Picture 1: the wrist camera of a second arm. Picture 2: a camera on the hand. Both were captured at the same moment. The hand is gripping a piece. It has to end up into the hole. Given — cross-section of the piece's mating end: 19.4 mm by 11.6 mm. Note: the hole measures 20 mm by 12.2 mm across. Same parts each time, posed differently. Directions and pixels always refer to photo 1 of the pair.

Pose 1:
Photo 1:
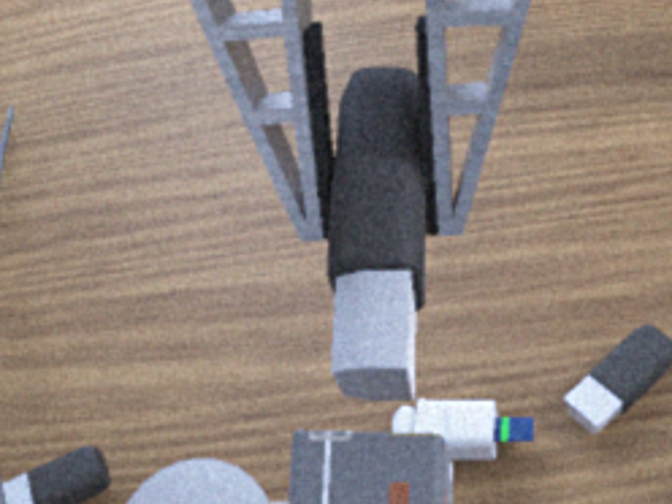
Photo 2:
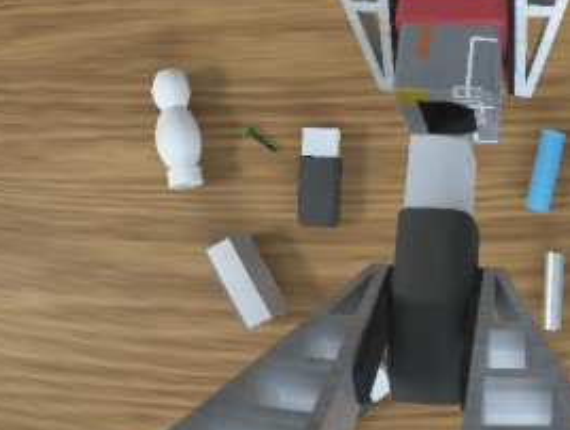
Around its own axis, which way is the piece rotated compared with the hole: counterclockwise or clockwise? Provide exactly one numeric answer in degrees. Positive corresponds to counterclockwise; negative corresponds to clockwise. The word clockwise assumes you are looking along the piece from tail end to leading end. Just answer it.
2
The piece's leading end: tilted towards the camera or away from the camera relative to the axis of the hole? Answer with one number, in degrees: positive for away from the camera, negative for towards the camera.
-1
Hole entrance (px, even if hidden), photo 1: (379, 449)
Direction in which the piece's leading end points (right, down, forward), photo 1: [0.02, 0.91, -0.41]

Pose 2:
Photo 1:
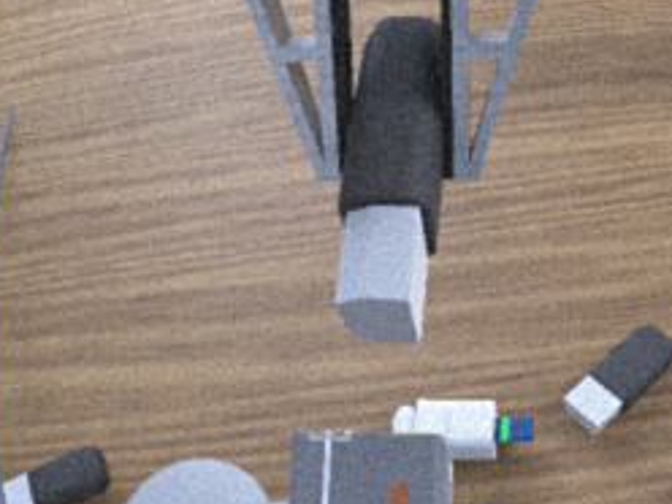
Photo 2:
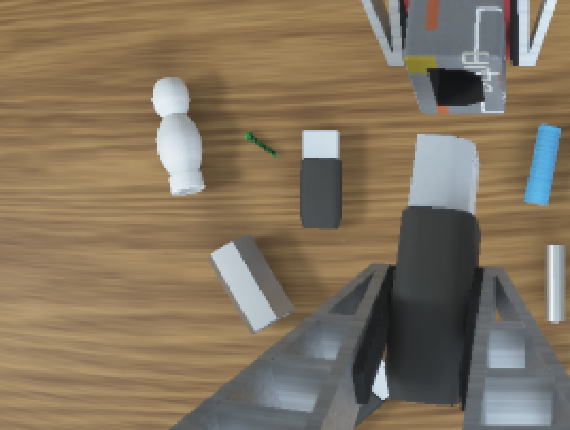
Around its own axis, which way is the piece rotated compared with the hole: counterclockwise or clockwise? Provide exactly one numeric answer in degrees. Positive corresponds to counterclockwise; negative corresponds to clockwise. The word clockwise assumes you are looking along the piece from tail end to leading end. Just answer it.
0
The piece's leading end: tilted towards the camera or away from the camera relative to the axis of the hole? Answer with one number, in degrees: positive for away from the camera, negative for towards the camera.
-1
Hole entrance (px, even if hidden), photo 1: (379, 449)
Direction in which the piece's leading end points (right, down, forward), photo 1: [-0.05, 0.91, -0.42]
